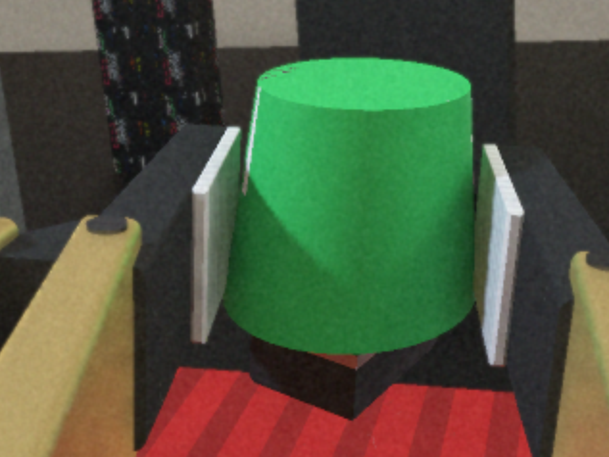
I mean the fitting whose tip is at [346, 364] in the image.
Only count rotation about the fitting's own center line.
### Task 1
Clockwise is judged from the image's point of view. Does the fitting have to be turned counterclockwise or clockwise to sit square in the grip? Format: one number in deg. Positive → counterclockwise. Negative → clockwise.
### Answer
28
